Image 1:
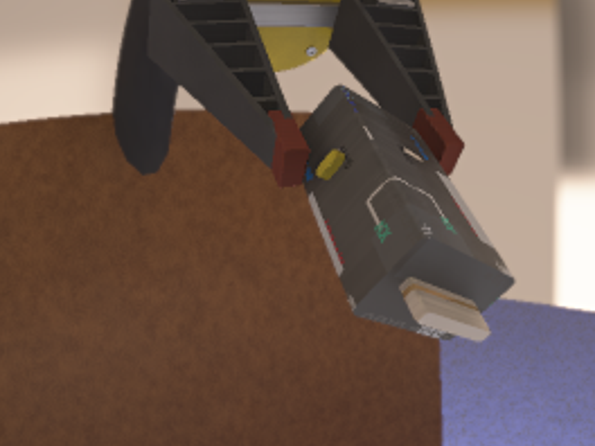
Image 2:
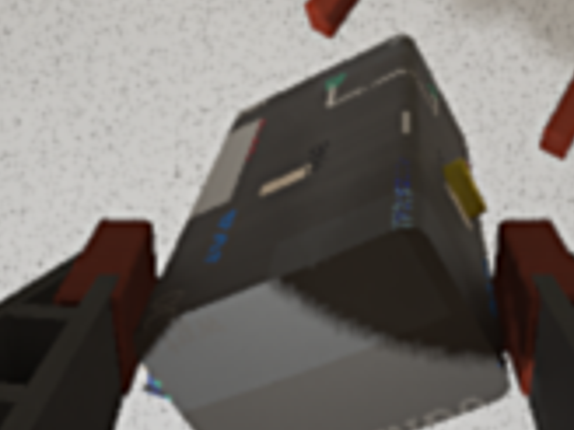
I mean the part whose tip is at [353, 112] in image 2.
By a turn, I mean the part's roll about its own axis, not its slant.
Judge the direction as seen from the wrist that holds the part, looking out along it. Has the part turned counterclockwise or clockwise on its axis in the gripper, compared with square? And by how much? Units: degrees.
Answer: 28° counterclockwise

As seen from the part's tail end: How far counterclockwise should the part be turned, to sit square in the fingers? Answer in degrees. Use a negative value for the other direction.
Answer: -28

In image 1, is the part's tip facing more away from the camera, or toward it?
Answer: toward
